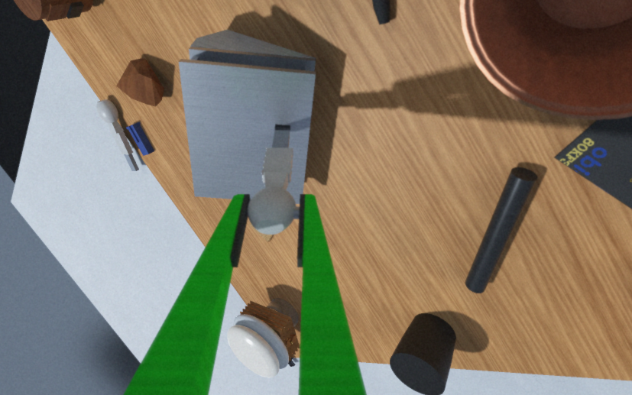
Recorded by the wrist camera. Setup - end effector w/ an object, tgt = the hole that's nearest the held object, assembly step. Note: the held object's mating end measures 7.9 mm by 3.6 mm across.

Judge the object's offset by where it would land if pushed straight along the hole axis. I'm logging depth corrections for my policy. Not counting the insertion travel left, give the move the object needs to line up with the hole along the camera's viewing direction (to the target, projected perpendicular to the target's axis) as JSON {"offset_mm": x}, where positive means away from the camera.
{"offset_mm": -1.6}
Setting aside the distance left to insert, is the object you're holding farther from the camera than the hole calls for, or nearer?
Farther
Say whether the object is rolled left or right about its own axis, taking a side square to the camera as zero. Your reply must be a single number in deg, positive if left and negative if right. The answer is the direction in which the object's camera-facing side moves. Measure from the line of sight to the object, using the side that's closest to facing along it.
9
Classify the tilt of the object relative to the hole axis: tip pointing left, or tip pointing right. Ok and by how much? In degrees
0°
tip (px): (282, 133)
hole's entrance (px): (282, 127)
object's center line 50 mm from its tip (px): (274, 194)
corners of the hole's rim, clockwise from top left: (275, 124), (290, 125), (290, 131), (274, 130)
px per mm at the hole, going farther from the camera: 1.6
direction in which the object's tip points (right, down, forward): [0.00, -0.59, 0.81]
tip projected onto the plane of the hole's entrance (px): (282, 130)
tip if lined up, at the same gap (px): (282, 130)
